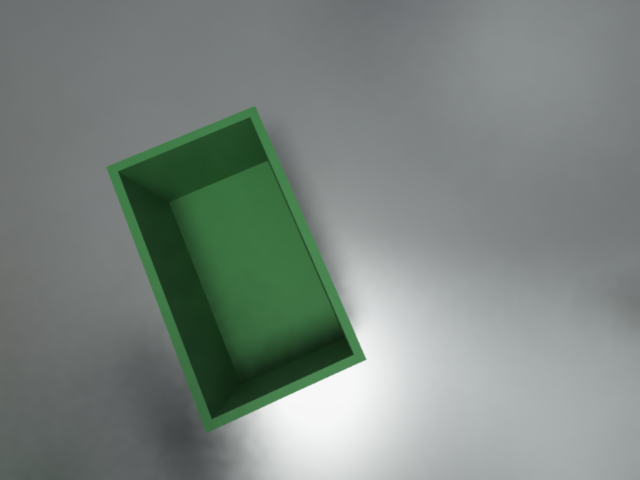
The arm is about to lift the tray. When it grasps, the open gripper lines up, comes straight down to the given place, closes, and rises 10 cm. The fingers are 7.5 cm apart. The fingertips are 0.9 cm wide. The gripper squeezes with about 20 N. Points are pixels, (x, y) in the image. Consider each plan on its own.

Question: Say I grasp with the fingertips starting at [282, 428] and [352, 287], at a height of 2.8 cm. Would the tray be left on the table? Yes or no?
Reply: Yes

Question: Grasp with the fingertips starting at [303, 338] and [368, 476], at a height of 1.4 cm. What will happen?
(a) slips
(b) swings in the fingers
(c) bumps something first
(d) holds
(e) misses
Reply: d

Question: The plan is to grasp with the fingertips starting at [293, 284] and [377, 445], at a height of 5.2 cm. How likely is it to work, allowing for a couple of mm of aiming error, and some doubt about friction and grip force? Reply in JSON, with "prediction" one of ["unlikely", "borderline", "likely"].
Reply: {"prediction": "likely"}

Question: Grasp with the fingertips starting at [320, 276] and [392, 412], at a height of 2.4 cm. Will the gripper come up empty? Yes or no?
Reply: Yes
